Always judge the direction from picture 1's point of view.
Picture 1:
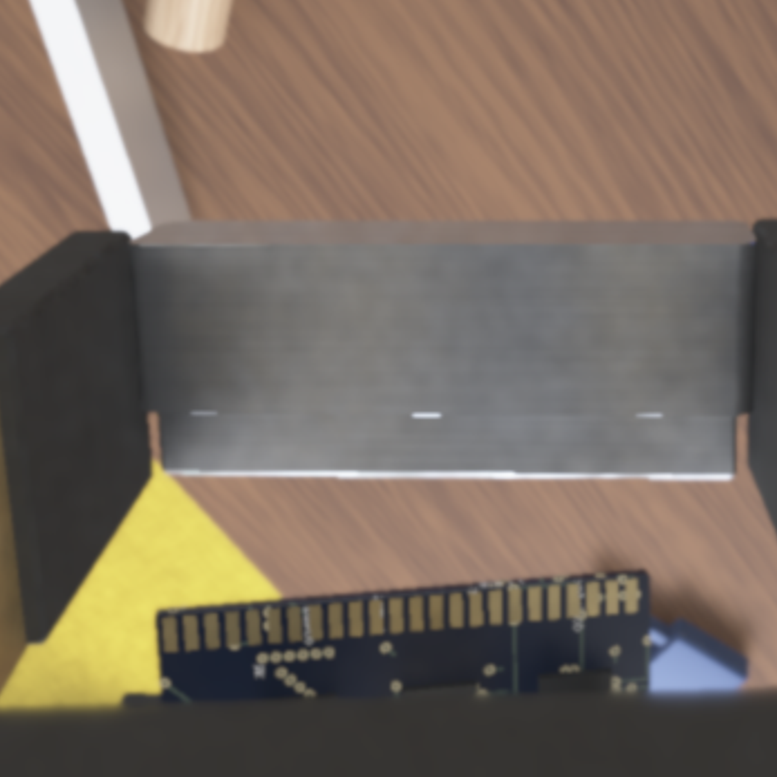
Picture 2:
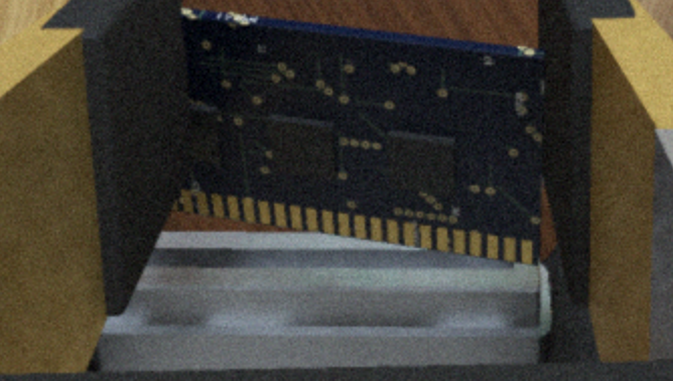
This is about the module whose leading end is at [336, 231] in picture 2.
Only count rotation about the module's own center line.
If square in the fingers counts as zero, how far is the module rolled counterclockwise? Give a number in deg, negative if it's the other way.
+14
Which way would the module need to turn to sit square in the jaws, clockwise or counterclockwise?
clockwise
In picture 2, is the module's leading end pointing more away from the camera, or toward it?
away
